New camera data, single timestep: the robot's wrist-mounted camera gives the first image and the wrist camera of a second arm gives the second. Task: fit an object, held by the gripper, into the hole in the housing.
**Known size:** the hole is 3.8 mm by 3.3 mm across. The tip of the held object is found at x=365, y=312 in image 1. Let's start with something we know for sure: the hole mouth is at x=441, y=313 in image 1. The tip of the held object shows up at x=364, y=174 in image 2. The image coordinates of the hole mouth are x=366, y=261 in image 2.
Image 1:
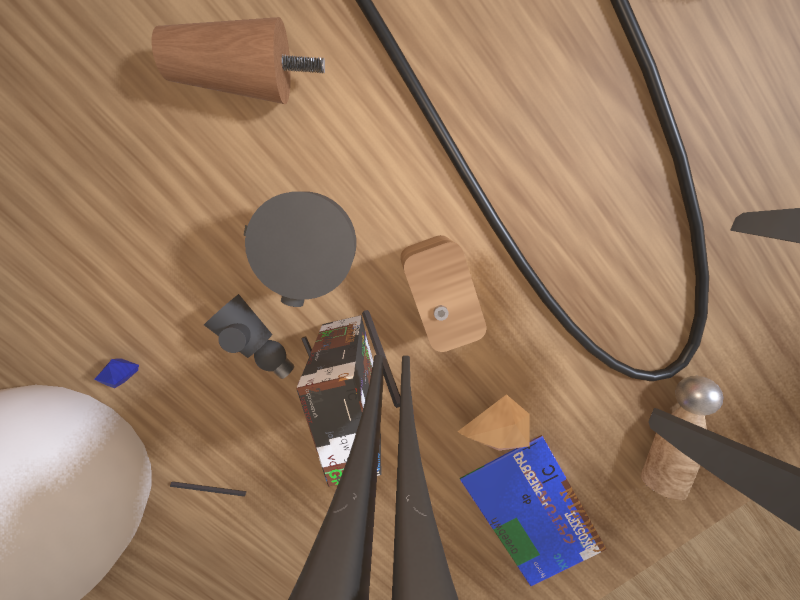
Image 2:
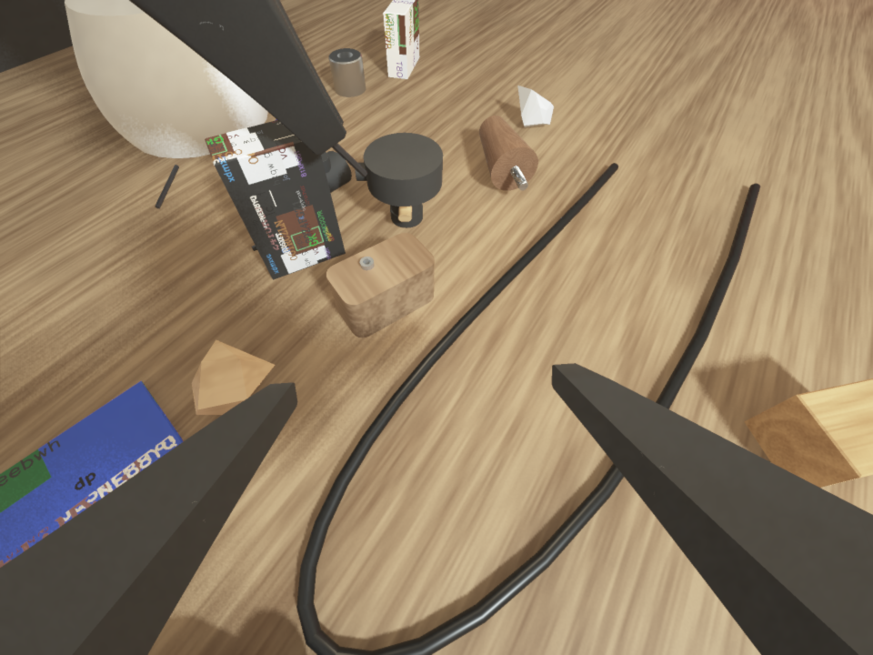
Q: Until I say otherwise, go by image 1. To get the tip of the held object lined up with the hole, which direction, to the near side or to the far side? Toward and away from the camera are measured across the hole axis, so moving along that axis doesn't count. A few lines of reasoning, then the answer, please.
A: Image 1: leading end at x=365, y=312, hole at x=441, y=313
Image 2: leading end at x=364, y=174, hole at x=366, y=261
Let g be the gap along the axis, d the offset away from image 1's camera, and s the offset to the right in image 1
s ≈ -30.7 mm
In image 1 it looks -13.7 mm out along the axis: 0.34 g + 0.91 d + 0.24 s = -13.7
In image 2 it looks 40.1 mm out along the axis: 0.69 g - 0.19 d - 0.7 s = 40.1
Solving: g = 22.7 mm, d = -15.4 mm
Answer: Far side
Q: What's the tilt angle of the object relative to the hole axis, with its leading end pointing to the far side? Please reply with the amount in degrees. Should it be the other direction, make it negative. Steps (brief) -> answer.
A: Leading end at x=365, y=312
30 mm back along its center line: x=387, y=374
If it were straight, that would be at x=363, y=340
The difference has a component of 43.8 px to the far side
At about 2.84 px/mm, that's 43.8 / 2.84 = 15.4 mm
Its tail end leans asin(15.4 / 30) = 31° that way, so its leading end points to the near side
Answer: -31
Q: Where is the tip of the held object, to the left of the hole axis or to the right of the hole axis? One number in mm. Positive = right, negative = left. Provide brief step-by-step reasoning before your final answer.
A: Leading end at x=365, y=312, hole at x=441, y=313
Gap along the axis ≈ 22.7 mm
Pushed straight in, it lands at x=367, y=297
Its miss has a component of 68.5 px left
Scale that way ≈ 2.23 px/mm
Offset = 68.5 / 2.23 = 30.7 mm
Answer: -30.7
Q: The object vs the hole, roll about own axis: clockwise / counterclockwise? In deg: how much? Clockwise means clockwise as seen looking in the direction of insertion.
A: Unclear from this view: probably between 34° clockwise and 2° counterclockwise. A closer look or another angle would help.
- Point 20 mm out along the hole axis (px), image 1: x=449, y=328
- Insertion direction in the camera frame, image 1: [-0.05, -0.26, 0.96]
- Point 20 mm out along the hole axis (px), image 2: x=360, y=229
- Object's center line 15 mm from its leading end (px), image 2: x=346, y=156
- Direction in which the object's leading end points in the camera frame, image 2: [0.38, 0.15, 0.91]
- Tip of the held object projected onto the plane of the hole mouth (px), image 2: x=370, y=212
